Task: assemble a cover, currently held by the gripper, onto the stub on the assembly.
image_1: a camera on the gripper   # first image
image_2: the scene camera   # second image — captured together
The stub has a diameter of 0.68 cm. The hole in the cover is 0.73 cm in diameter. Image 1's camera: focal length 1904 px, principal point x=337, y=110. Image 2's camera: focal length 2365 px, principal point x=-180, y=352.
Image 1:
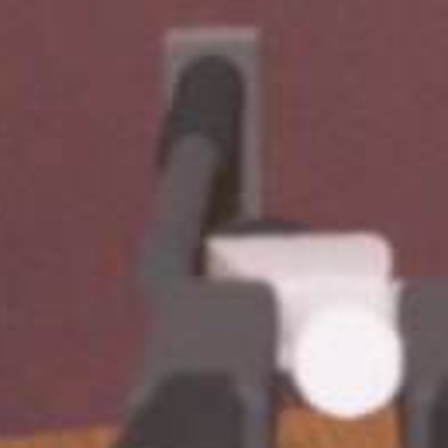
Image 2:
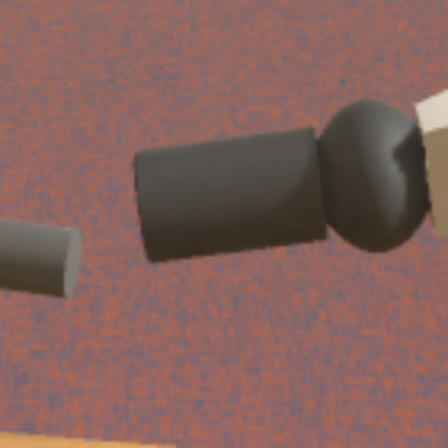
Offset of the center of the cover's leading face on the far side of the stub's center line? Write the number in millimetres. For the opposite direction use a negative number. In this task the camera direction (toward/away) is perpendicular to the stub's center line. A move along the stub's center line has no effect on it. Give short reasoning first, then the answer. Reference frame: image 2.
Image 2: leading end at x=141, y=207, stub at x=72, y=263
Image 1: leading end at x=247, y=263, stub at x=162, y=276
Let g be the gap along the axis, d the offset away from image 2's camera, and s the offset downward in image 2
s ≈ -6.3 mm
In image 2 it looks 6.0 mm out along the axis: 0.98 g + 0.2 d = 6.0
In image 1 it looks 9.4 mm across the axis (right is positive): 1.0 d - 0.04 s = 9.4
Solving: g = 4.3 mm, d = 9.1 mm
Answer: 9.1

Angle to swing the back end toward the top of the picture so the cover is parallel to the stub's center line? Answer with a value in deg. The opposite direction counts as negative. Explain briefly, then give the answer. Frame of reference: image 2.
Leading end at x=141, y=207
20 mm back along its center line: x=346, y=179
If it were straight, that would be at x=345, y=233
The difference has a component of 54.5 px toward the top of the picture
At about 10.36 px/mm, that's 54.5 / 10.36 = 5.3 mm
Its back end leans asin(5.3 / 20) = 15° that way, so its leading end points toward the bottom of the picture
Answer: -15

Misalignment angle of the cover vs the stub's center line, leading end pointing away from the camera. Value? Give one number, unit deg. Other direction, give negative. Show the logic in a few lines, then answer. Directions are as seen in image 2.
If it were straight, the cover would be seen about 80° from end-on
It's seen about 85° from end-on
Its back end leans 85 - 80 = 5° further from the camera, so its leading end points nearer to the camera
Answer: -5

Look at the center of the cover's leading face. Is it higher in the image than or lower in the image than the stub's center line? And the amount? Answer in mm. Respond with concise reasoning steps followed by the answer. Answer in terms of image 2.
Leading end at x=141, y=207, stub at x=72, y=263
Gap along the axis ≈ 4.3 mm
Pushed straight on, it lands at x=99, y=202
Its miss has a component of 64.3 px toward the top of the picture
Scale that way ≈ 10.24 px/mm
Offset = 64.3 / 10.24 = 6.3 mm
Answer: higher, 6.3 mm
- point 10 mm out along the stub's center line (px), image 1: x=154, y=306
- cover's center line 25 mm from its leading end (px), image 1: x=274, y=288
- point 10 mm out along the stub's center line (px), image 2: x=175, y=277
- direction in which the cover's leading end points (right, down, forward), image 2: [-0.97, 0.12, 0.22]
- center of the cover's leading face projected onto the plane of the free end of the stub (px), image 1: x=249, y=251
